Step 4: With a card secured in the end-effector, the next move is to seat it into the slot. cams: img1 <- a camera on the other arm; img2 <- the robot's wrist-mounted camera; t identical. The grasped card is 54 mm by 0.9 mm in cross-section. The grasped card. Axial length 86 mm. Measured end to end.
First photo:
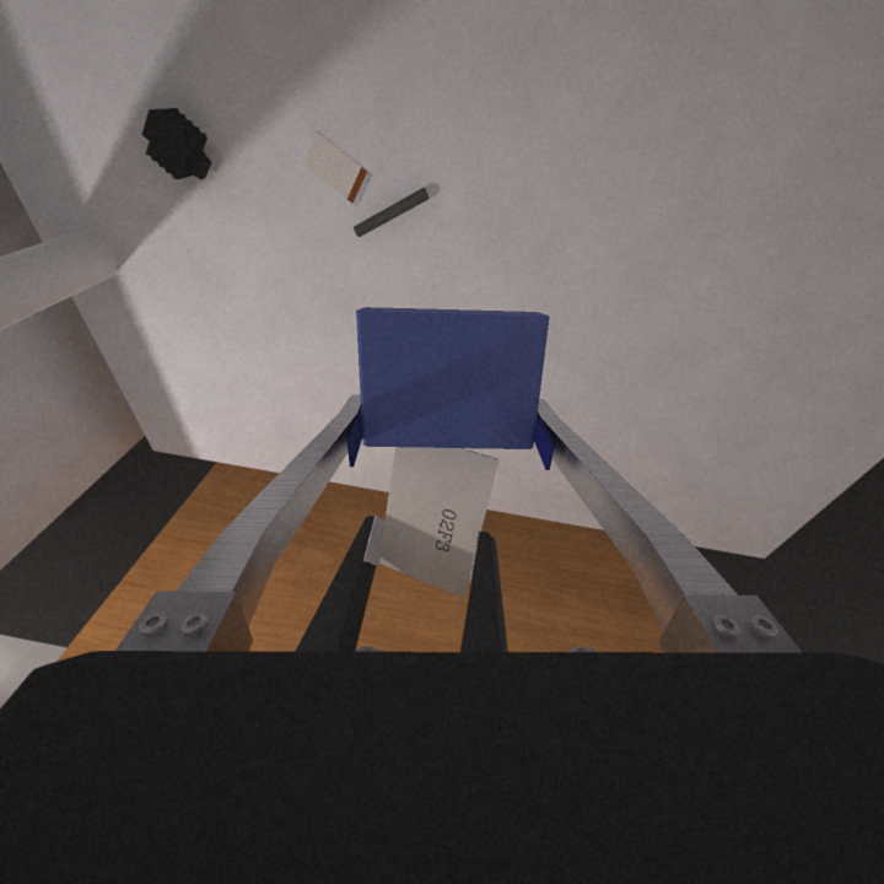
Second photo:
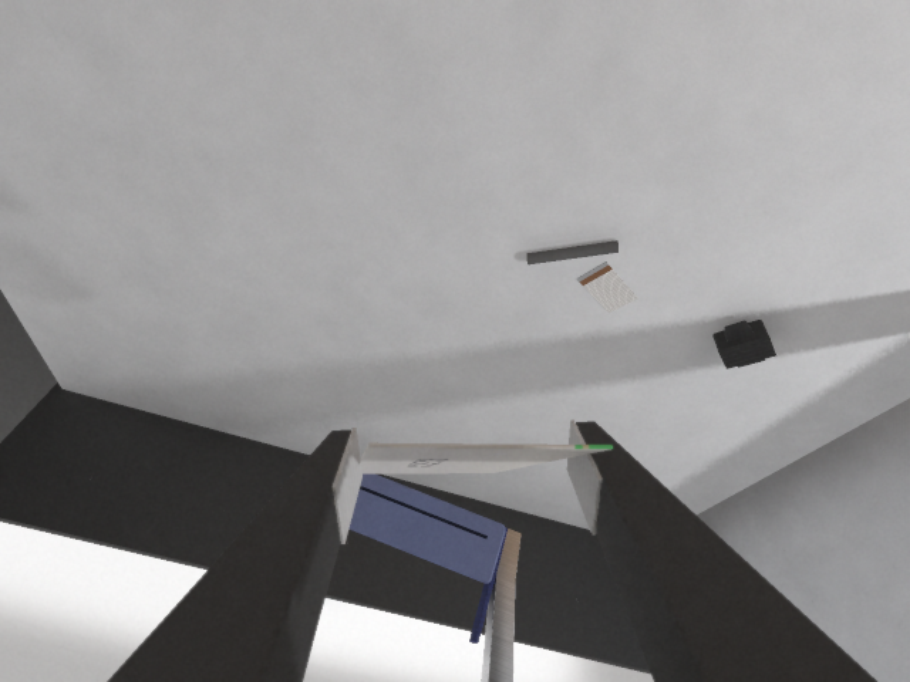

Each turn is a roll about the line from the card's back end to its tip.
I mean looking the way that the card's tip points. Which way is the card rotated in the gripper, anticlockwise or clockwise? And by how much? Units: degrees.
1° clockwise

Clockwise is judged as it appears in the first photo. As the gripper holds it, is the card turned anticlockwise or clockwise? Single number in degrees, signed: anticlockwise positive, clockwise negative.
1
